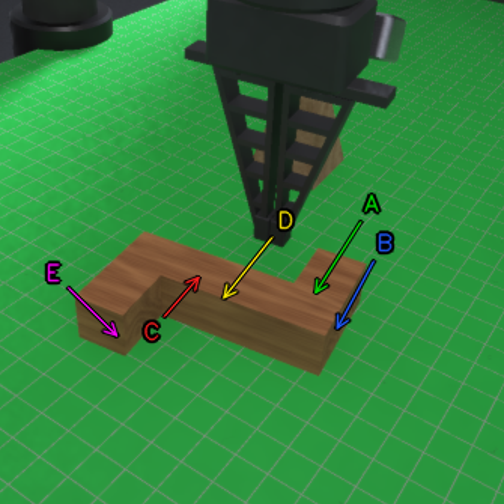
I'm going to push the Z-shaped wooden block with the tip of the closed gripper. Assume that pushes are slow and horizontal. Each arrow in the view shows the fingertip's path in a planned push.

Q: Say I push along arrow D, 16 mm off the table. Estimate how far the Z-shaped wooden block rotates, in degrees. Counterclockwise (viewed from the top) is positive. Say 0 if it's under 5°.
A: 0

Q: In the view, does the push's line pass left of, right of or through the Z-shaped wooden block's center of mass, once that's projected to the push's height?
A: Through it

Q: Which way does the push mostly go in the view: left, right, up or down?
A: down

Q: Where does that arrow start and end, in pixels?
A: From [272, 237] to [224, 297]
